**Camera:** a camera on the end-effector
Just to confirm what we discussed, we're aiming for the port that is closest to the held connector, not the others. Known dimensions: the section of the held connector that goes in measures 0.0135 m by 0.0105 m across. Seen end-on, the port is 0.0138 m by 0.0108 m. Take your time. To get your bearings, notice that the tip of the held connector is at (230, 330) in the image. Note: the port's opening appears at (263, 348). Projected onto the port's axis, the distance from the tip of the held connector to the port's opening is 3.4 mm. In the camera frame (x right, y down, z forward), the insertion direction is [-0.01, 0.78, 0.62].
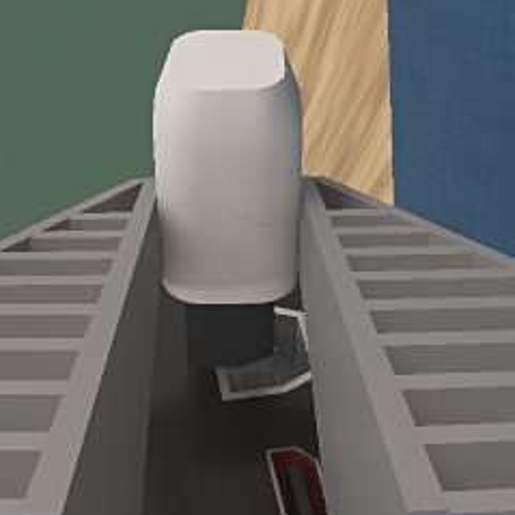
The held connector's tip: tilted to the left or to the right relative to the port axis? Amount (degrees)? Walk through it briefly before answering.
Tip at (230, 330)
30 mm back along its center line: (228, 133)
If it were straight, that would be at (228, 133)
The difference has a component of 0.0 px to the right
At about 9.13 px/mm, that's 0.0 / 9.13 = 0.0 mm
Its tail end leans asin(0.0 / 30) = 0° that way
So: 0 deg

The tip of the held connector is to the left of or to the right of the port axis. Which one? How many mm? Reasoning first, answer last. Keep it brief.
Tip at (230, 330), port at (263, 348)
Gap along the axis ≈ 3.4 mm
Pushed straight in, it lands at (231, 348)
Its miss has a component of 32.2 px to the left
Scale that way ≈ 7.87 px/mm
Offset = 32.2 / 7.87 = 4.1 mm
So: 4.1 mm left

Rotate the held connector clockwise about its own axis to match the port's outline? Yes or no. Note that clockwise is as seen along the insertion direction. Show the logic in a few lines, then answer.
Across its tip, its midline runs from (189, 330) to (272, 329)
Matched to the port, that would run from (189, 335) to (271, 325)
So it's rolled about 9° clockwise
So: no

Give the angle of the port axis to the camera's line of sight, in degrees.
45

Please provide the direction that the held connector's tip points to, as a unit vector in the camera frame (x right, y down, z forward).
[-0.01, 0.78, 0.62]

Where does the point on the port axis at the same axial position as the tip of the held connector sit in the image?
(263, 329)
